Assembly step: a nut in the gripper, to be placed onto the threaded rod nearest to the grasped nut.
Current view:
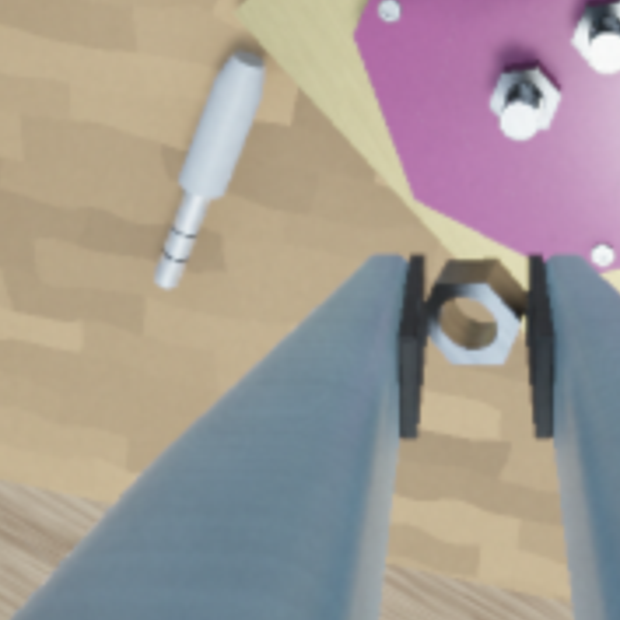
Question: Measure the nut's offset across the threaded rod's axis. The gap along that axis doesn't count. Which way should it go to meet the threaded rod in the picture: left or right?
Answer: Left

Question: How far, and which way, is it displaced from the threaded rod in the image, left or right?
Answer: 1 mm right

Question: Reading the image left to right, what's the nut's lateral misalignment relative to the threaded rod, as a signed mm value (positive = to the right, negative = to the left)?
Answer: +1 mm

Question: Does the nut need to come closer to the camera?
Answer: Yes.

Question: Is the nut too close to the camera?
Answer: No.

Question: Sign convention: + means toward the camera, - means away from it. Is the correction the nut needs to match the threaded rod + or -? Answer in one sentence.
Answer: The correction is +.
